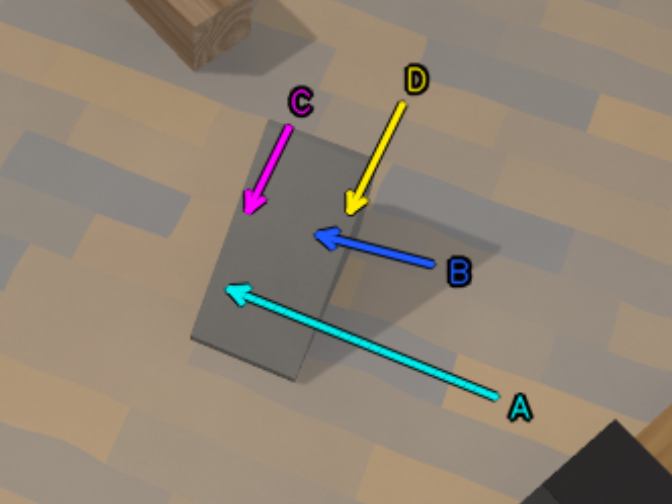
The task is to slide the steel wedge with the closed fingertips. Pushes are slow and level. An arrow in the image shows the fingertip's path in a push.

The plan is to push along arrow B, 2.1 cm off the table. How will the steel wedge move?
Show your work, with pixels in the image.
The push goes from (431, 264) to (319, 235).
In the image, it goes mostly left.
The center of mass is at (290, 240). Projected to the push's height, it's at (292, 227).
The push's line passes through the center of mass.
Pushing left, through the center of mass, slides it with almost no turn.
Answer: It slides along with almost no turn.
